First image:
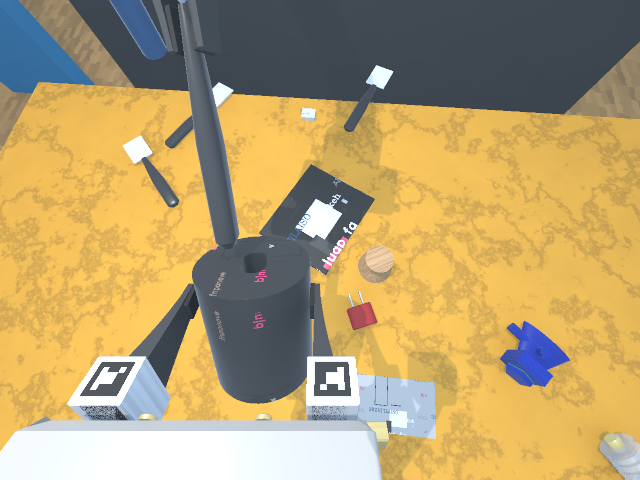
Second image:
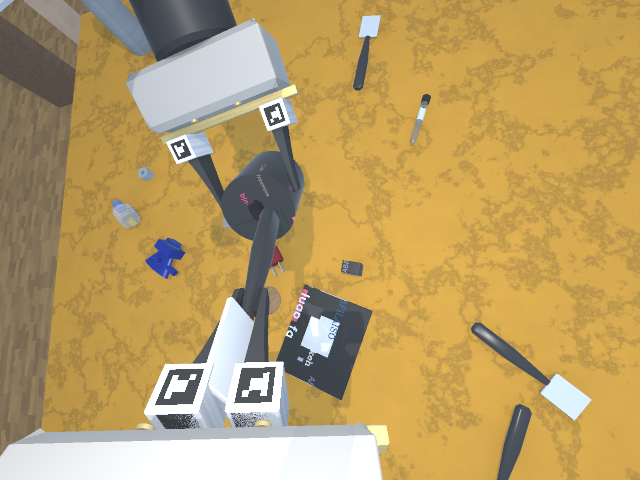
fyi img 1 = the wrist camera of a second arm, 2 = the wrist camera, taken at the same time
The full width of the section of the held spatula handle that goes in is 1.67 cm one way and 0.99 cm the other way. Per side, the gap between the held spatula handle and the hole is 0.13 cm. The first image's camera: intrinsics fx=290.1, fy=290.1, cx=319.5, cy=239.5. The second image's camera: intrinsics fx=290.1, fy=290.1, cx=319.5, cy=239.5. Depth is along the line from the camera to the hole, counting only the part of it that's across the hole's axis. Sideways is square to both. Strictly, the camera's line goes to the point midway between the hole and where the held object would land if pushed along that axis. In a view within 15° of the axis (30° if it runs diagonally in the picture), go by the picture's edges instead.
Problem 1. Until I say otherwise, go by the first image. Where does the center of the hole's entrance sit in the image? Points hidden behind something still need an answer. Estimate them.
[254, 262]
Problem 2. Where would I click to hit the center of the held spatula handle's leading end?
[229, 245]
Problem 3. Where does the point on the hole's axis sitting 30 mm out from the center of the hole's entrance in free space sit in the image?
[247, 206]
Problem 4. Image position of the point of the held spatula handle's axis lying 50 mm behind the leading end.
[209, 138]
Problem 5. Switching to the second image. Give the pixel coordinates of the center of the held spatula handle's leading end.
[271, 214]
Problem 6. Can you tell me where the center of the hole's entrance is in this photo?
[257, 211]
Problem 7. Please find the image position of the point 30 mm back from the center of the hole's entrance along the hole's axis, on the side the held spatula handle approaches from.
[247, 229]
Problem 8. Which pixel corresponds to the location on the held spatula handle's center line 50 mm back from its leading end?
[261, 256]
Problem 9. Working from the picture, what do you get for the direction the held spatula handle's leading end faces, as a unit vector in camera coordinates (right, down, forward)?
[-0.02, -0.58, 0.82]
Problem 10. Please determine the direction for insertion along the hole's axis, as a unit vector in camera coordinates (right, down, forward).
[0.05, -0.51, 0.86]
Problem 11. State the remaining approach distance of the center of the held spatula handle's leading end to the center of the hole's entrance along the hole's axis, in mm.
8.5 mm
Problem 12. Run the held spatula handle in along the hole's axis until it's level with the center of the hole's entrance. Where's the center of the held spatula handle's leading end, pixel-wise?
[273, 209]
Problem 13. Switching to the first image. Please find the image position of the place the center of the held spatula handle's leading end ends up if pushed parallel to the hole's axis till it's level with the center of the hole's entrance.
[231, 259]
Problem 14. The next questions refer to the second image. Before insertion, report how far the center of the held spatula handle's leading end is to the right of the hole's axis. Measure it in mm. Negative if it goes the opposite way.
10.1
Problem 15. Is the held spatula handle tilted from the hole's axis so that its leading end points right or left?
left
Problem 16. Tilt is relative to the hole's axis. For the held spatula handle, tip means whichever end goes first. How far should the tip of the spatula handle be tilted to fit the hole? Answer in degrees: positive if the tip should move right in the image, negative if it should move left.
+6°
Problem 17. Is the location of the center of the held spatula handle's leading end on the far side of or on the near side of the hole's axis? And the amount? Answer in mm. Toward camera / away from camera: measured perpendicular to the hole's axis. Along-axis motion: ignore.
near side, 7.3 mm
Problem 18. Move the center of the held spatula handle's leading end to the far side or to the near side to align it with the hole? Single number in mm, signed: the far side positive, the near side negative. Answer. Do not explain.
7.3
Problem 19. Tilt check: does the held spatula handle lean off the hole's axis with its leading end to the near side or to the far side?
near side
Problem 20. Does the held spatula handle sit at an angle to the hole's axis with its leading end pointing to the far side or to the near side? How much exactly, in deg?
near side, 2°
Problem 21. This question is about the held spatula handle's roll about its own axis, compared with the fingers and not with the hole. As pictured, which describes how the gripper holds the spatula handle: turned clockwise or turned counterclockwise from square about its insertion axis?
It's held turned counterclockwise from square.
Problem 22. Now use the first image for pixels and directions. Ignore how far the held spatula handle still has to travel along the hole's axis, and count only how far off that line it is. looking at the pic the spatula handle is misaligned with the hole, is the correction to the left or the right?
to the right
